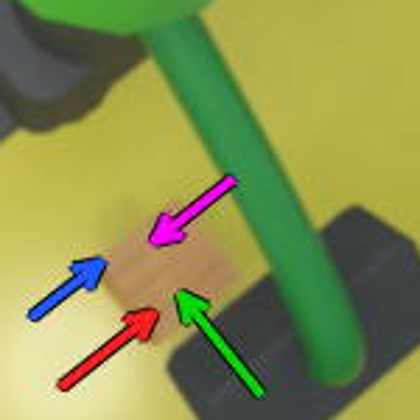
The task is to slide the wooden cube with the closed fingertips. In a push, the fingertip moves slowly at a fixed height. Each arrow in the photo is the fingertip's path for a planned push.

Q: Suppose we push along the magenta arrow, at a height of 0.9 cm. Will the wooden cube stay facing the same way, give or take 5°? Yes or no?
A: No
